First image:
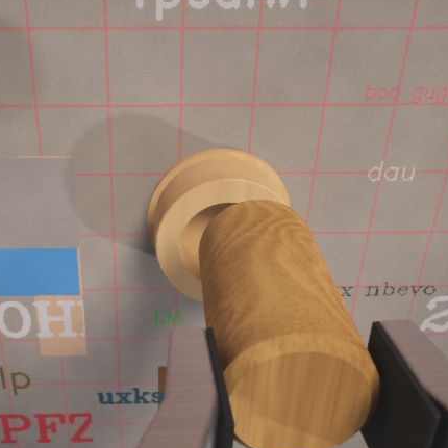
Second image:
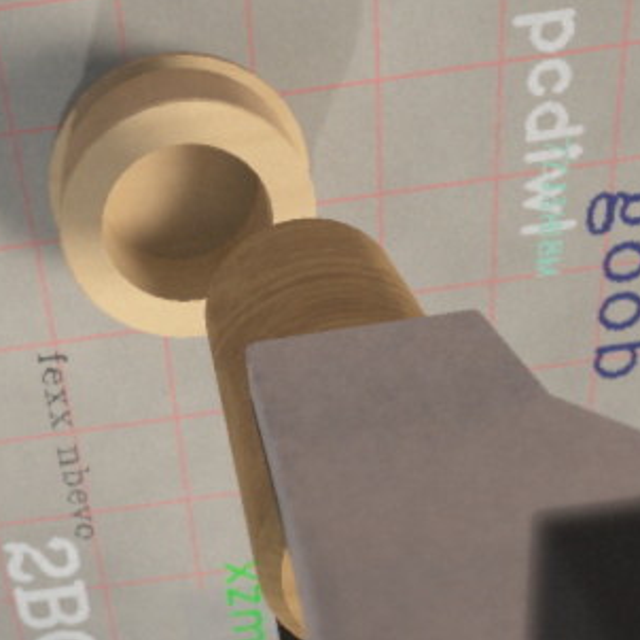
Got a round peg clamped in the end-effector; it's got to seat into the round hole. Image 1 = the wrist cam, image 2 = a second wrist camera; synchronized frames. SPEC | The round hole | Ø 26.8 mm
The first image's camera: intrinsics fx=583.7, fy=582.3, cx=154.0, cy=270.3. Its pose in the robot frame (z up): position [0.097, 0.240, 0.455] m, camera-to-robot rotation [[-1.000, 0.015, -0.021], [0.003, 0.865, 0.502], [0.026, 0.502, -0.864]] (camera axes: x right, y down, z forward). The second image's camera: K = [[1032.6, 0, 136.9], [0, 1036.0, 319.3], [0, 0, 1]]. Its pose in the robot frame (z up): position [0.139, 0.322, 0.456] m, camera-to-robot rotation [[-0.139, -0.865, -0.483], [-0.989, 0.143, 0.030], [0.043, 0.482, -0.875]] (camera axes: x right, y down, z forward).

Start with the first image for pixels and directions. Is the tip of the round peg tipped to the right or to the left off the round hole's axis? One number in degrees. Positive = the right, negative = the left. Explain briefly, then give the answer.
Tip at (253, 247)
50 mm back along its center line: (294, 391)
If it were straight, that would be at (307, 390)
The difference has a component of 12.6 px to the left
At about 6.26 px/mm, that's 12.6 / 6.26 = 2.0 mm
Its rear end leans asin(2.0 / 50) = 2° that way, so its tip points to the right
Final answer: 2

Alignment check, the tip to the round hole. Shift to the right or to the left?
left

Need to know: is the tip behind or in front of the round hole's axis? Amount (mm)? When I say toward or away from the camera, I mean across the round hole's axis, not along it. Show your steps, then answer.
The first image: tip at (253, 247), round hole at (226, 245)
The second image: tip at (300, 303), round hole at (187, 225)
Let g be the gap along the axis, d the offset away from the first image's camera, and s the offset to the right in the first image
s ≈ 6.6 mm
In the first image it looks 2.1 mm out along the axis: 0.48 g + 0.87 d - 0.04 s = 2.1
In the second image it looks 12.6 mm across the axis (right is positive): -0.96 d + 0.26 s = 12.6
Solving: g = 25.5 mm, d = -11.3 mm
Final answer: in front, 11.3 mm
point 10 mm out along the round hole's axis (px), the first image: (231, 262)
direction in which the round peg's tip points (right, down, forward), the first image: [0.02, -0.50, 0.86]
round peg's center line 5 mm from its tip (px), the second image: (306, 320)
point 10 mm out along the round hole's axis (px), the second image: (193, 253)
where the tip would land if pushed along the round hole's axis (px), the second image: (270, 227)
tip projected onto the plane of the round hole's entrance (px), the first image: (237, 204)
